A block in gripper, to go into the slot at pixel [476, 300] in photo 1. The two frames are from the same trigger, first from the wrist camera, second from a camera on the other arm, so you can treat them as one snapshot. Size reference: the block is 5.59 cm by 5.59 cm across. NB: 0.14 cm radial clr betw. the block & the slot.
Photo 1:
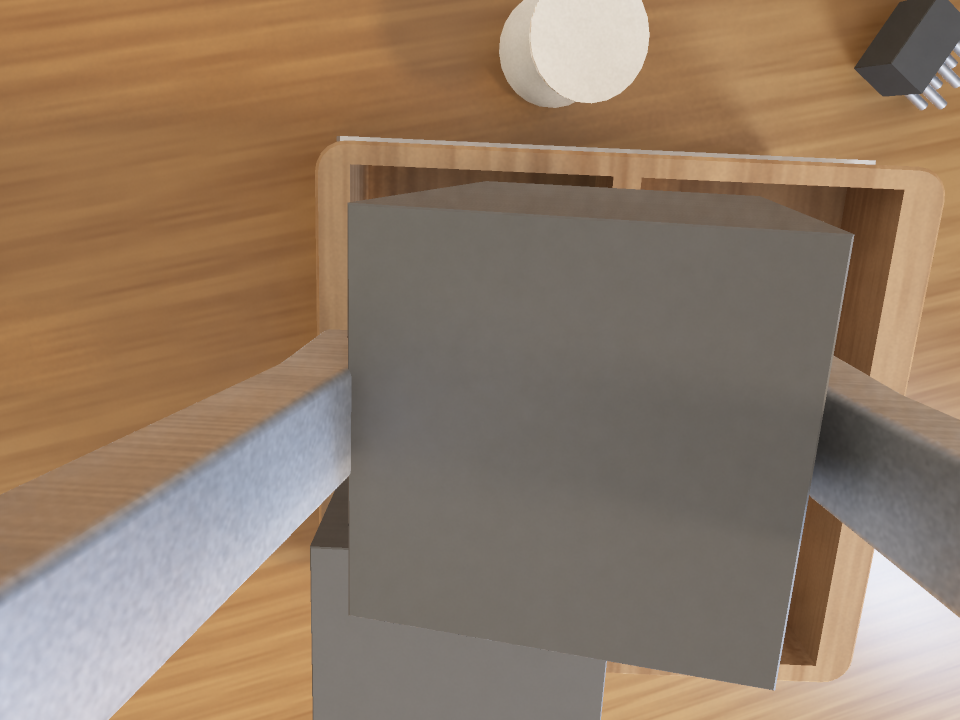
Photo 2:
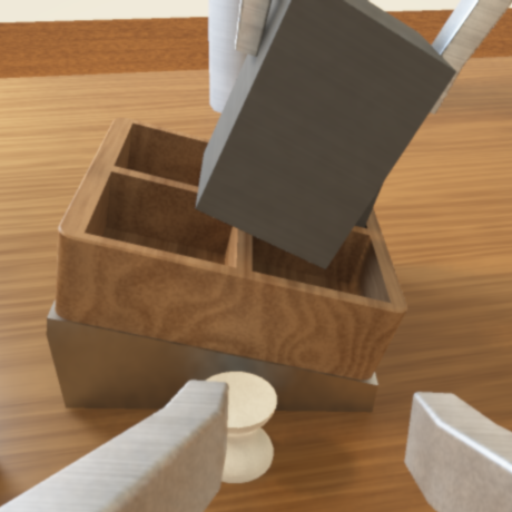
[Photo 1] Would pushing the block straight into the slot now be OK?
No. Swing the block's tail end 12 deg right, pivoting on its leading end. Move the block 28.5 mm left and 1.9 mm up in the image. Then push it straight in.
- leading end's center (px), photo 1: (606, 319)
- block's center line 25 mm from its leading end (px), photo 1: (597, 347)
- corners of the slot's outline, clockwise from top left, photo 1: (350, 164), (613, 176), (591, 424), (350, 413)
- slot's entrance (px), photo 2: (316, 251)
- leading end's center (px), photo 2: (261, 208)
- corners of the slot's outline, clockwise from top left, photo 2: (251, 205), (369, 235), (391, 303), (251, 271)
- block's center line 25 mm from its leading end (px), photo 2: (291, 153)
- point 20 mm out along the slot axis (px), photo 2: (332, 209)
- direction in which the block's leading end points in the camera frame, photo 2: [-0.44, 0.66, 0.61]
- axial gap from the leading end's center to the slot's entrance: 12.5 mm
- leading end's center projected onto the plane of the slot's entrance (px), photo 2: (253, 235)
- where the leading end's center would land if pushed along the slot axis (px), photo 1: (598, 308)

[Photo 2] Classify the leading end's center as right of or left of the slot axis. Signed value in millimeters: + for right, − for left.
-28.1
